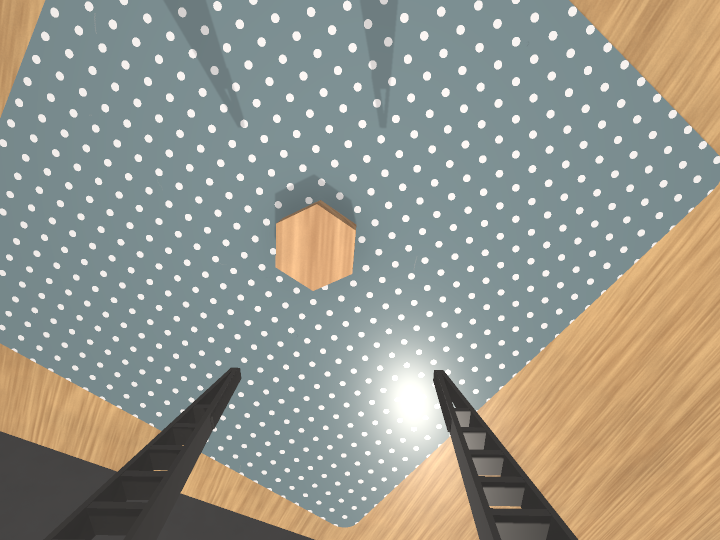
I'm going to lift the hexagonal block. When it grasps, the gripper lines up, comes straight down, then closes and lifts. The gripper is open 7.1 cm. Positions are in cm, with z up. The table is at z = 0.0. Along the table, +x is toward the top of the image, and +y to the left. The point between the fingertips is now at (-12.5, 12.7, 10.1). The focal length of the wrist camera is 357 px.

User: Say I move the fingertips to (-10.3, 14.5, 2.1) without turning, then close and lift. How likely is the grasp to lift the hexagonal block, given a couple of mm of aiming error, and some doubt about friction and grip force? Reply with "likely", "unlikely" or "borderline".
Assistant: unlikely
